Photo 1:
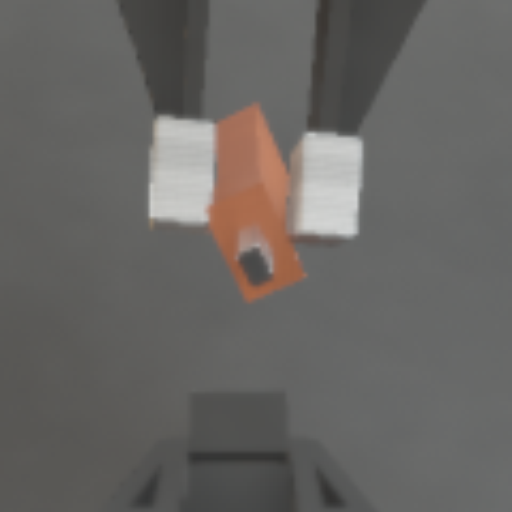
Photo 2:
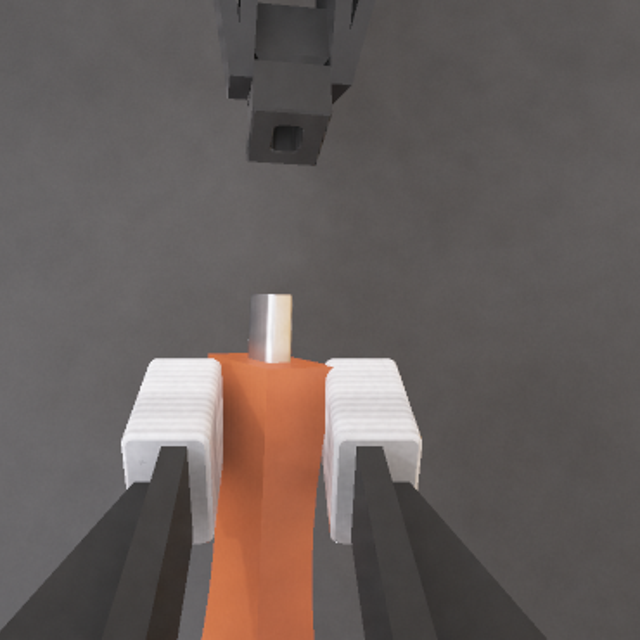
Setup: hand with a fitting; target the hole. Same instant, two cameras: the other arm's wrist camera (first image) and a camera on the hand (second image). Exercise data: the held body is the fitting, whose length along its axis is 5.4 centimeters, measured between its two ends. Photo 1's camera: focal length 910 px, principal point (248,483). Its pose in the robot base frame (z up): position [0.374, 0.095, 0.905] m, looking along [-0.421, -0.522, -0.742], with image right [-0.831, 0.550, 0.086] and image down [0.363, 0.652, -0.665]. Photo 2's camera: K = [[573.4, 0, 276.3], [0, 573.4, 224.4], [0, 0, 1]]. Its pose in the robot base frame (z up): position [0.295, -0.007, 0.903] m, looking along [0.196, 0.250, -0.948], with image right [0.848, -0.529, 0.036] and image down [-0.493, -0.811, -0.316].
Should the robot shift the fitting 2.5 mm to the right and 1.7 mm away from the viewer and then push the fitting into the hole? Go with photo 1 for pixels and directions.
No. That move goes the wrong way. Swing the fitting's back end 21° toward the viewer, pivoting on its leading end. Roll it 25° anticlockwise, as seen from its back end. Shift the fitting 2.5 mm to the left and 1.7 mm away from the viewer. Then push it straight in.
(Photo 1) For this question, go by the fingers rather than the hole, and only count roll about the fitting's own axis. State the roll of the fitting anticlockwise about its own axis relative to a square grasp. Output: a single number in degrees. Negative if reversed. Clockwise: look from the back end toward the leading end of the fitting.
-31
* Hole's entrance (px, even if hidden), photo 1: (238,423)
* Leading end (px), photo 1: (255,267)
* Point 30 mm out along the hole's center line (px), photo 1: (238,261)
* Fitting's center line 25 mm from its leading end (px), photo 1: (253,207)
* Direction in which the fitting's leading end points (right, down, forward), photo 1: [0.01, 0.59, -0.80]
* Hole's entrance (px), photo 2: (286,140)
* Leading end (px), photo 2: (271,294)
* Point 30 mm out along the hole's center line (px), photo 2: (288,320)
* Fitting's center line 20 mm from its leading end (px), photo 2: (265,448)
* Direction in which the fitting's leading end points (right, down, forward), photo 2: [0.04, -0.99, 0.12]
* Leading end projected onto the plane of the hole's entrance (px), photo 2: (272,132)
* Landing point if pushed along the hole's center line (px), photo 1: (257,415)
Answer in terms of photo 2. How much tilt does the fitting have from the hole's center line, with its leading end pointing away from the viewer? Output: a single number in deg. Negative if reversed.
-21
